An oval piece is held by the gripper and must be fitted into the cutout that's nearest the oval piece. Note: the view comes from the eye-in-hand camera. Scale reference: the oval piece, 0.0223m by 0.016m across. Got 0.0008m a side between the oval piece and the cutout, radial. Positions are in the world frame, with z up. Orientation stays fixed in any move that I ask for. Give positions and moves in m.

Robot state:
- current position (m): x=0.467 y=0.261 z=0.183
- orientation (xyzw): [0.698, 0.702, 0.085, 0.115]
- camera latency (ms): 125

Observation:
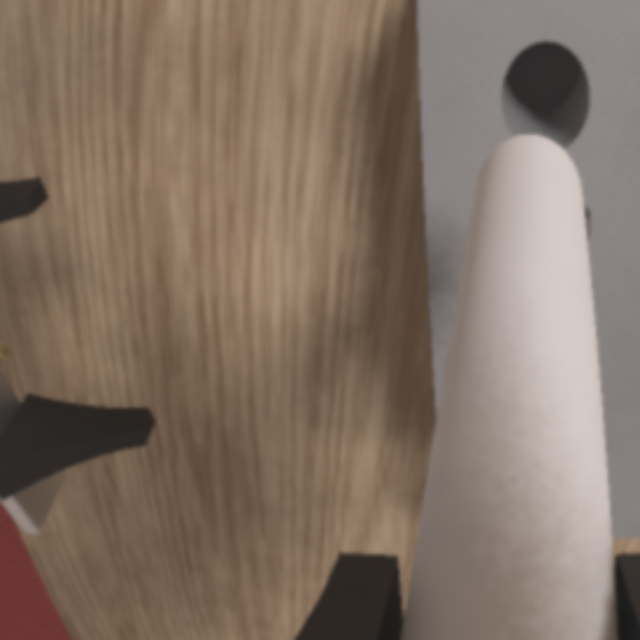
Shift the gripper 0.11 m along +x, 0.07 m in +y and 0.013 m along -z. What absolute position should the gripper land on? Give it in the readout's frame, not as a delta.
x=0.577 y=0.331 z=0.170
